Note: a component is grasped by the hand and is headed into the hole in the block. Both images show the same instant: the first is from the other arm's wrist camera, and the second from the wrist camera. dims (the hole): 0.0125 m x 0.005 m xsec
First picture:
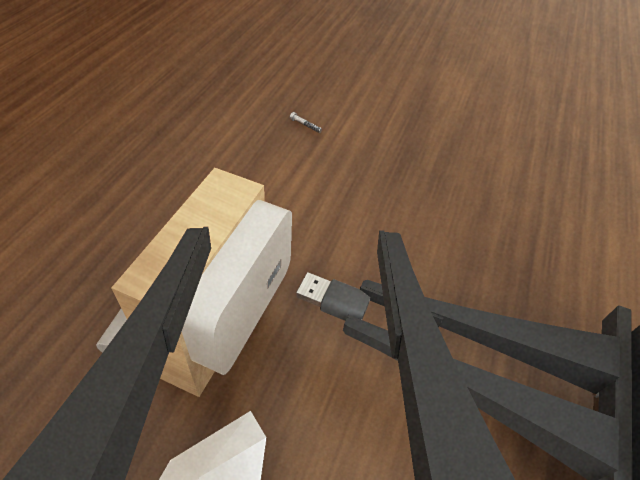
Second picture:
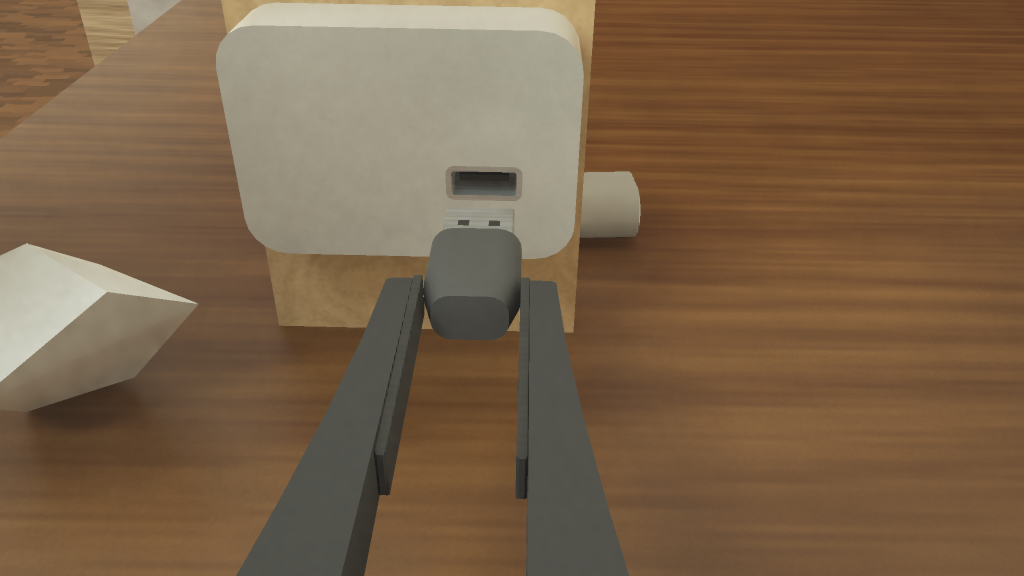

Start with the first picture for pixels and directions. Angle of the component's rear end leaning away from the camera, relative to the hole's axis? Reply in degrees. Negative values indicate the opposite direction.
0
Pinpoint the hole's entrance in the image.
(274, 273)
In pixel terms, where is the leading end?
(301, 284)
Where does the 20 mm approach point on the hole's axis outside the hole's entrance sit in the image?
(314, 289)
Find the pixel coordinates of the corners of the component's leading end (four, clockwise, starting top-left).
(307, 271), (306, 277), (295, 297), (296, 292)
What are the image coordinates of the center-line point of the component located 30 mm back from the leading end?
(364, 309)
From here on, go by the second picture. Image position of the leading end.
(480, 218)
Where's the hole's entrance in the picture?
(484, 183)
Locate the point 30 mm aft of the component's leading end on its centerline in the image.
(469, 316)
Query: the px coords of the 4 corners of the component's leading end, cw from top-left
(446, 206), (514, 208), (514, 230), (447, 228)
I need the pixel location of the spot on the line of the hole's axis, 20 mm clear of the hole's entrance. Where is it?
(478, 235)
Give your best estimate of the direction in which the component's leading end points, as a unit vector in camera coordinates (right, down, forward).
[0.02, -0.55, 0.83]
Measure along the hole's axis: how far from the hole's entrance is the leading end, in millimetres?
13.6 mm
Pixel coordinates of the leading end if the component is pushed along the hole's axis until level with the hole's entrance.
(484, 184)
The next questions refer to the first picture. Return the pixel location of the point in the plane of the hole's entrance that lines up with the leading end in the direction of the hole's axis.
(274, 273)
